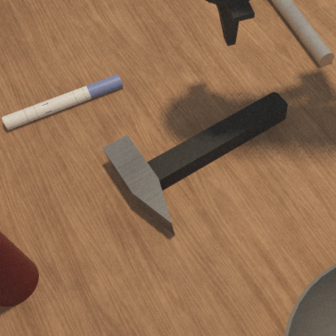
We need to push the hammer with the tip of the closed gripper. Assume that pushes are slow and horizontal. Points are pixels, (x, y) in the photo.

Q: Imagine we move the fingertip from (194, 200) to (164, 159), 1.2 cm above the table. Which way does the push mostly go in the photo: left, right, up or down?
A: up

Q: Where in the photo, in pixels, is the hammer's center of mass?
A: (146, 175)

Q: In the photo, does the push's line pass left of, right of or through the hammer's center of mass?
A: Right of it

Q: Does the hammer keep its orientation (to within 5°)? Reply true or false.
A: false
